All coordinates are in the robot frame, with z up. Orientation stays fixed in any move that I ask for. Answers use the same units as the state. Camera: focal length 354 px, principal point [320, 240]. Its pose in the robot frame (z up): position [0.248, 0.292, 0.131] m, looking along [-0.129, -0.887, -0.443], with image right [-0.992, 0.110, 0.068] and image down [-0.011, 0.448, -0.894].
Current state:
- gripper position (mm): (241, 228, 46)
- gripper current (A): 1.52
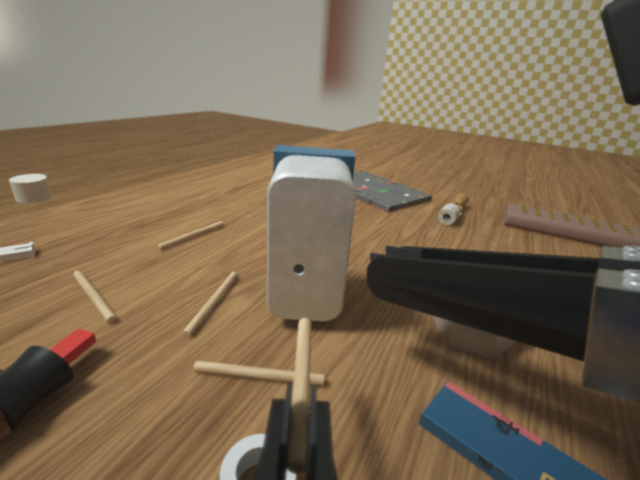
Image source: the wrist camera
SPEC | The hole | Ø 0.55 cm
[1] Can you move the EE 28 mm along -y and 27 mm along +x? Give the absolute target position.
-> (268, 200, 46)
